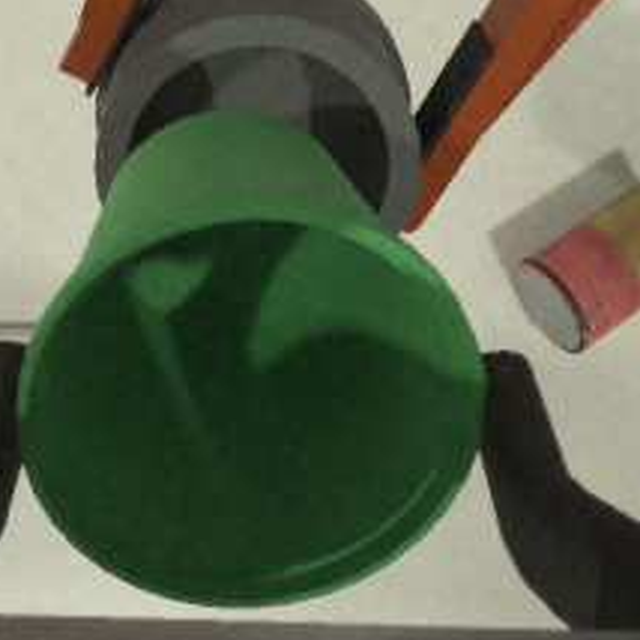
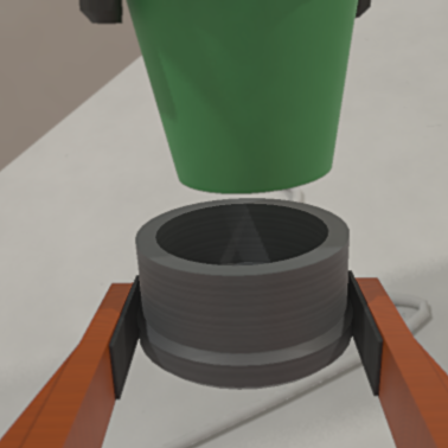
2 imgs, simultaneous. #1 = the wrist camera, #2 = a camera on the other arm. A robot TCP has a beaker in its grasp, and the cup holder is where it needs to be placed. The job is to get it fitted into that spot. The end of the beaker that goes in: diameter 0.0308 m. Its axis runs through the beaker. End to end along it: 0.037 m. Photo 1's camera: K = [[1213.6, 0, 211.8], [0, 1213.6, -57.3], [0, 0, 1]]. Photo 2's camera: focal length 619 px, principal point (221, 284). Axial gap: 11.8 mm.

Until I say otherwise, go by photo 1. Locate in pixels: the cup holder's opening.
(257, 169)
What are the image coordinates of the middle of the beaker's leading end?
(228, 224)
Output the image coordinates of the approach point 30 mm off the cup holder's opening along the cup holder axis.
(268, 294)
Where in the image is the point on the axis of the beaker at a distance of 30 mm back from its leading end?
(247, 374)
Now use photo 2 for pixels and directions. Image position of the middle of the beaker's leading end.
(254, 169)
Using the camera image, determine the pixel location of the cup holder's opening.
(241, 230)
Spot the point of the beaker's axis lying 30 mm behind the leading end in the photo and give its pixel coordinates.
(243, 5)
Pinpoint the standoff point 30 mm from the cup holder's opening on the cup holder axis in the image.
(236, 77)
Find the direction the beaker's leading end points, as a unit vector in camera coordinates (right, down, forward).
[0.09, 0.89, 0.45]
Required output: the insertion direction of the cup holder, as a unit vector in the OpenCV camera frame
[0.04, 0.90, 0.43]
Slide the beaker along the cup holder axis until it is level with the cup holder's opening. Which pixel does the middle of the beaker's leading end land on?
(255, 224)
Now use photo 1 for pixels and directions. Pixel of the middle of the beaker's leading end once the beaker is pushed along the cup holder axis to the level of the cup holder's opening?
(226, 180)
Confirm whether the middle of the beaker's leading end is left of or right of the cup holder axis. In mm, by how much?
left, 4.2 mm
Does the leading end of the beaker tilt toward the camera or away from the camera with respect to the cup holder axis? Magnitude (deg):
0°
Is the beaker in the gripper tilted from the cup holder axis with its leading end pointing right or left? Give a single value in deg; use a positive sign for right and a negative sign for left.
-3
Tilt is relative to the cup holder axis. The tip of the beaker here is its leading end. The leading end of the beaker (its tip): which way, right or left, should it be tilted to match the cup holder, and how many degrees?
Right, 3°
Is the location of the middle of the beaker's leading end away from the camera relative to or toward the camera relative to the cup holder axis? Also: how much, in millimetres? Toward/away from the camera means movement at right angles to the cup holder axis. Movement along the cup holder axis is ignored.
away, 1.3 mm
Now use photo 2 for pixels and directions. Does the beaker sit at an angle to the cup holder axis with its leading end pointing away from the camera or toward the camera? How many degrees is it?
away, 1°
